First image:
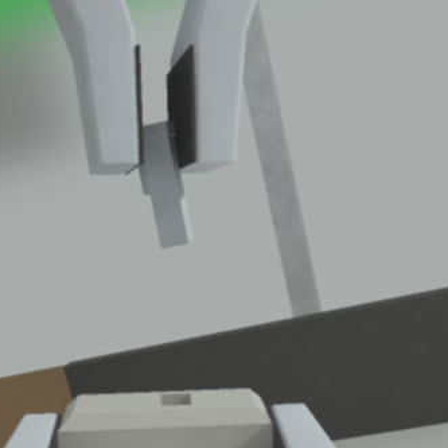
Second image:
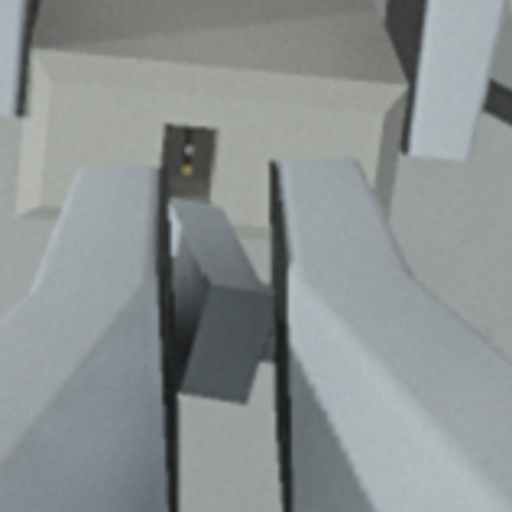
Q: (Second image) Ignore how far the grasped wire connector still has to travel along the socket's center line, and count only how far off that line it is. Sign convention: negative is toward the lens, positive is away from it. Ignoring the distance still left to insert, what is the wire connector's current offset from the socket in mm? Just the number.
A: -3.3
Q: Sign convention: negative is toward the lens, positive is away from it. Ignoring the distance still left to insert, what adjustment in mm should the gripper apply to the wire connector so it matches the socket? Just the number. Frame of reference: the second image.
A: 3.3
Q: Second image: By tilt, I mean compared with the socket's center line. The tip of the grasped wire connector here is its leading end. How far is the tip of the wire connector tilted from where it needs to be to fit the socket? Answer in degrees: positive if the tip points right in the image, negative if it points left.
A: -9°
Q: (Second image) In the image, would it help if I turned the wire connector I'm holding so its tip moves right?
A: Yes
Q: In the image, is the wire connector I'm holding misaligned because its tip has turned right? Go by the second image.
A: No
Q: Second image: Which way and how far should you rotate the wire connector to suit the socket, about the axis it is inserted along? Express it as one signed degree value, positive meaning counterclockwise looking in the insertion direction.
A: +9°
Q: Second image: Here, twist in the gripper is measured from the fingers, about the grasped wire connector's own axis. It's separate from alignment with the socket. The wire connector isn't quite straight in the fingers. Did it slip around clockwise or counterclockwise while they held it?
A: It slipped around clockwise, 18 degrees.
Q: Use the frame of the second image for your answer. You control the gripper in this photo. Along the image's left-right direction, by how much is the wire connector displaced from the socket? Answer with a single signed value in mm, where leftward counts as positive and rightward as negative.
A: +0.7 mm
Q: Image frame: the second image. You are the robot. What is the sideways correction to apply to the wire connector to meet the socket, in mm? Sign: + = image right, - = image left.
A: +0.7 mm
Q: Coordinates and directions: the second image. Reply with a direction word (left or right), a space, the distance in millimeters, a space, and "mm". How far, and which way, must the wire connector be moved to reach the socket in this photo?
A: right 0.7 mm
